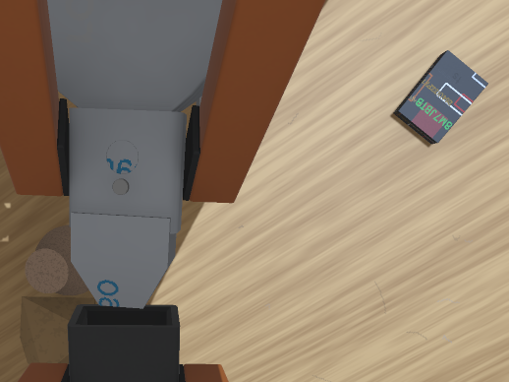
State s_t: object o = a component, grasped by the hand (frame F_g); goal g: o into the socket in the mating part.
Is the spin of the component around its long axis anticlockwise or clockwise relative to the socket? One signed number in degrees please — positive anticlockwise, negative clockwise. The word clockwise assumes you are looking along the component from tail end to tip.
-8

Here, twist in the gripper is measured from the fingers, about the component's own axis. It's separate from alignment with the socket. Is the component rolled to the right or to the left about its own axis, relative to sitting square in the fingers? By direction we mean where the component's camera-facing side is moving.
left

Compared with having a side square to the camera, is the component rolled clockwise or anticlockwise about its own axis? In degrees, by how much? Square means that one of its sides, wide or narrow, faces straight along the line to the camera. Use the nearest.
clockwise, 10°

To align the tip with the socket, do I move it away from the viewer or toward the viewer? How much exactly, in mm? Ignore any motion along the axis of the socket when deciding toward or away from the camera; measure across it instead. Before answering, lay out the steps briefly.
Tip at [124, 303], socket at [125, 315]
Gap along the axis ≈ 6.3 mm
Pushed straight in, it lands at [124, 332]
Its miss has a component of 17.4 px toward the viewer
Scale that way ≈ 1.28 px/mm
Offset = 17.4 / 1.28 = 13.6 mm
Answer: away, 13.6 mm

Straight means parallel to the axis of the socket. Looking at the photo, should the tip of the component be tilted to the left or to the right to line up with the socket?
To the right.

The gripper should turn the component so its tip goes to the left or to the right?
So the tip goes to the right.

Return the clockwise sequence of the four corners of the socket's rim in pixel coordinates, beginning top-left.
[86, 307], [166, 307], [167, 324], [80, 323]

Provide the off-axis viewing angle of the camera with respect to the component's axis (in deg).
76°

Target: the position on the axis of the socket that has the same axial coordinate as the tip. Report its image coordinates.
[125, 288]

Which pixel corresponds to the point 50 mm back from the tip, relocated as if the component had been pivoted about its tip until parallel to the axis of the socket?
[121, 32]
